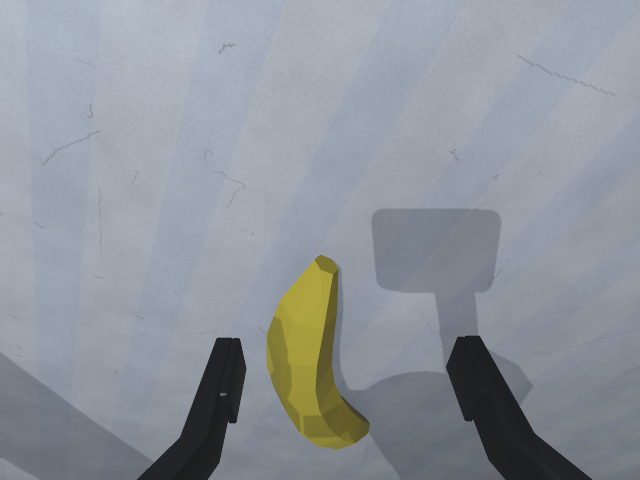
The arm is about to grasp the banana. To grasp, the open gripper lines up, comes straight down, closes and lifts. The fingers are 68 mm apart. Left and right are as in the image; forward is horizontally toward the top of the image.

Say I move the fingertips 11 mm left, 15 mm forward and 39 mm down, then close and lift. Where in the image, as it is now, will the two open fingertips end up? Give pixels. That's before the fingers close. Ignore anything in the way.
[227, 246] and [398, 245]

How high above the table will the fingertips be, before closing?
4 mm

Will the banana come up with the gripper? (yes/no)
no

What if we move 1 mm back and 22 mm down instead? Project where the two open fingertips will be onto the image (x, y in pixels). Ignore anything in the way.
[254, 304] and [430, 303]
